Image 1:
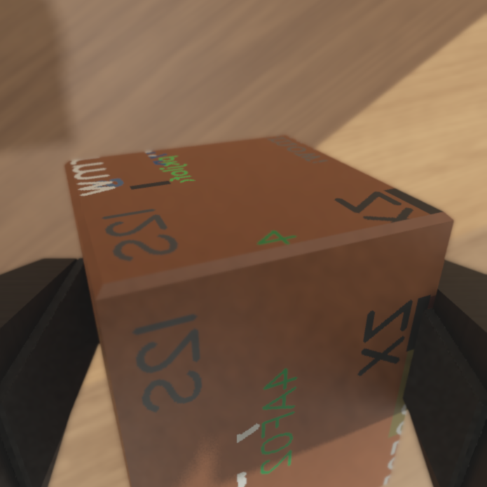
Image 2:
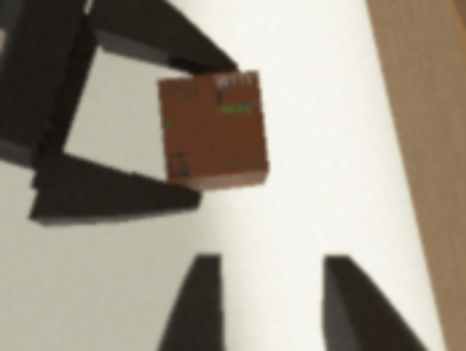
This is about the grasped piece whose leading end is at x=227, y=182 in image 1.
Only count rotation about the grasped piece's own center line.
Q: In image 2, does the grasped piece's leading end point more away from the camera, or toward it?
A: toward
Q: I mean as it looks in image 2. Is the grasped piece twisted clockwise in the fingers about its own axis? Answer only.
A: no
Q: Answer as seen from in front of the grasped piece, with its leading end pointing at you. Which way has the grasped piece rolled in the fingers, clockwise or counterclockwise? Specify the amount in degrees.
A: counterclockwise, 23°
